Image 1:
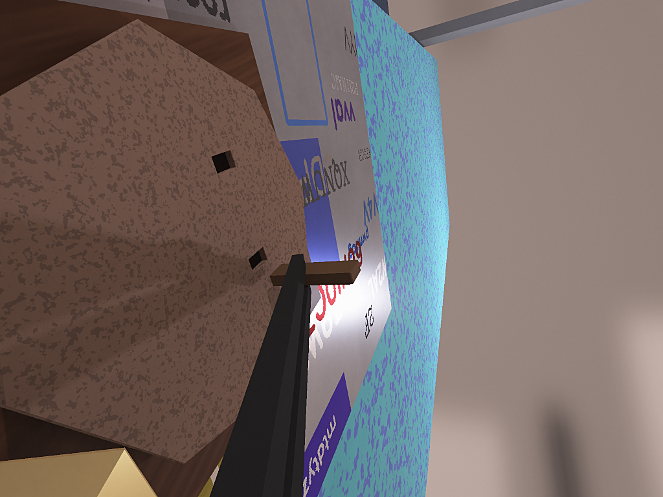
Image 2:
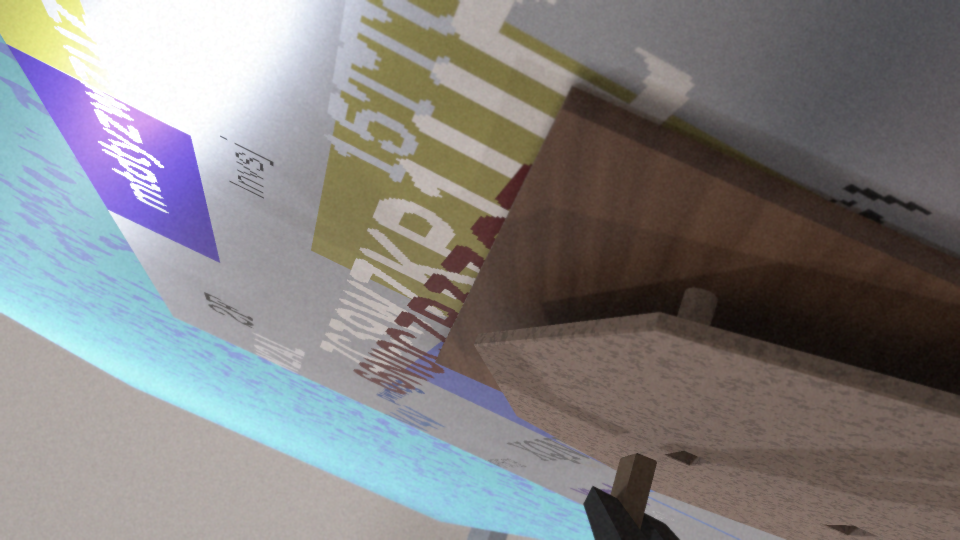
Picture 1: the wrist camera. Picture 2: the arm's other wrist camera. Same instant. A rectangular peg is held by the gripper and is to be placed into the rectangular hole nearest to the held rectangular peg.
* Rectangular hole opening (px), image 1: [258, 259]
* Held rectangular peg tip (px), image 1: [276, 274]
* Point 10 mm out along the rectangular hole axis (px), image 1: [279, 258]
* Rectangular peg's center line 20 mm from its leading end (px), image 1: [317, 273]
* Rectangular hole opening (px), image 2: [687, 458]
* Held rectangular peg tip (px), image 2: [638, 458]
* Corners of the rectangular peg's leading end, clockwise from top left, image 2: [620, 456], [636, 452], [657, 460], [640, 464]
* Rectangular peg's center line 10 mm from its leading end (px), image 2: [627, 501]
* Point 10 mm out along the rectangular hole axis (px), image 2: [674, 501]
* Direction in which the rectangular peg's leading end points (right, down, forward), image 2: [0.34, -0.86, 0.38]
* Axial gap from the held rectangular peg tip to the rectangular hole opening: 4 mm
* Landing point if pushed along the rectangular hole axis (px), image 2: [643, 443]
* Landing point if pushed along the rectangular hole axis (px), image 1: [269, 275]

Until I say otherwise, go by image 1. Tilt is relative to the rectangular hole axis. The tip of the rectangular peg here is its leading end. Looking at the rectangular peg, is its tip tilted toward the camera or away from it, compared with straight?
away

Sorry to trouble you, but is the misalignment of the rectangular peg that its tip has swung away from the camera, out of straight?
Yes

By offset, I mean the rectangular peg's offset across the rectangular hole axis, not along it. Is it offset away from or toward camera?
Away

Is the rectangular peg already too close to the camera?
No

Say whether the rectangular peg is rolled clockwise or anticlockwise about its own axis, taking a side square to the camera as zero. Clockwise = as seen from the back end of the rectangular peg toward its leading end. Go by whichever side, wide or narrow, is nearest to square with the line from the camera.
Anticlockwise

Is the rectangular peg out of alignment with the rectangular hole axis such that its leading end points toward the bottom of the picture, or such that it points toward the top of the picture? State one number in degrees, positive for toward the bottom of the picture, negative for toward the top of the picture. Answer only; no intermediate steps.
+1

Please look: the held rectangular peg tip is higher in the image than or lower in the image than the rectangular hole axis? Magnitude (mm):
7 mm lower
